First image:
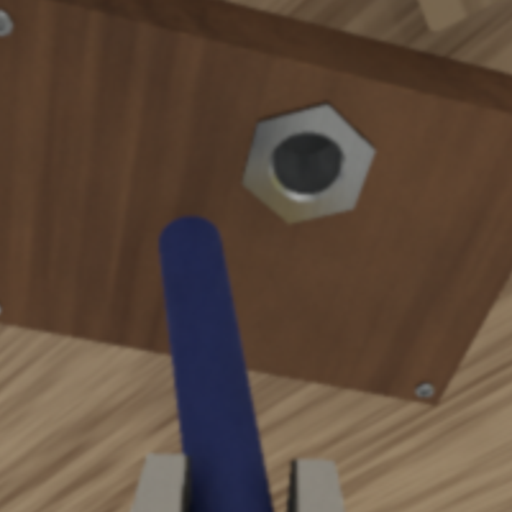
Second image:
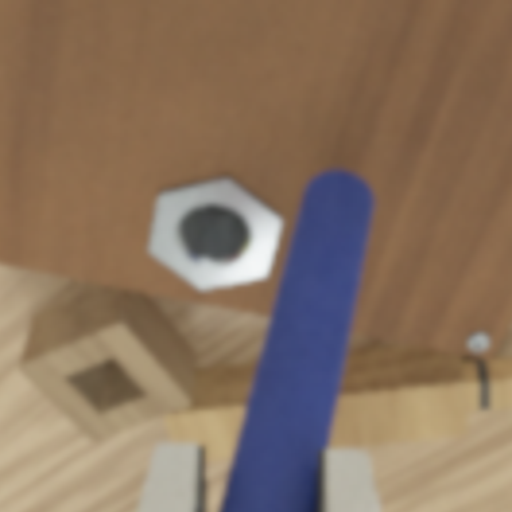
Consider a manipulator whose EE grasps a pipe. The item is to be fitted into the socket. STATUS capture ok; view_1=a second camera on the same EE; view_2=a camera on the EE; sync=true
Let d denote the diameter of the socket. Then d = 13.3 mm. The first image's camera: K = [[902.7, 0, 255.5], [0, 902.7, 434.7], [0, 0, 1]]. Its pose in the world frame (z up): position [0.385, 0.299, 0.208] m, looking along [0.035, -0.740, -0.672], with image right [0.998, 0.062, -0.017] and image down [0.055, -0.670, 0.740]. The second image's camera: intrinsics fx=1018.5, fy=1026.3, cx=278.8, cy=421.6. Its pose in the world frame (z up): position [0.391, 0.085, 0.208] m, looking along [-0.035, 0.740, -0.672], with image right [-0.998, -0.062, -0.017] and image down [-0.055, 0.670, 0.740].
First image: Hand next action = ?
Swing the pipe's tail end 9 degrees to the left, pivoting on its tip. Move the pipe 22.4 mm to the right and 14.1 mm nearer to the camera. Then slide it straight in.
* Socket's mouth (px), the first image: [307, 167]
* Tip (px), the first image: [189, 243]
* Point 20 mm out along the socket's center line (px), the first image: [309, 228]
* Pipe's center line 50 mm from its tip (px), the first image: [218, 424]
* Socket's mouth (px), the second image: [214, 236]
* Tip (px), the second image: [338, 200]
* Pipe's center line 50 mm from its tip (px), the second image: [291, 407]
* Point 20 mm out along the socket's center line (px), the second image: [207, 307]
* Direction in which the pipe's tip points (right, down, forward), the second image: [0.17, -0.73, 0.66]
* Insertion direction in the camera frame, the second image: [0.02, -0.74, 0.67]
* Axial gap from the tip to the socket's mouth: 6.6 mm
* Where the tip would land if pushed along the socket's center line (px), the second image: [337, 178]
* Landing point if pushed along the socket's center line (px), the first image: [192, 223]
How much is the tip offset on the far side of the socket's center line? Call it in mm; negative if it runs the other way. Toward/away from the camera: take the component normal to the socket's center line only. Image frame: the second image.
-13.8
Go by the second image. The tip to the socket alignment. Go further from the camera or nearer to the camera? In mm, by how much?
Further, 13.8 mm
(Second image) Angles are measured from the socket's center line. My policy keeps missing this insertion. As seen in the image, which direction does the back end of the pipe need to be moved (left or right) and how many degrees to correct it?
Right, 9 degrees
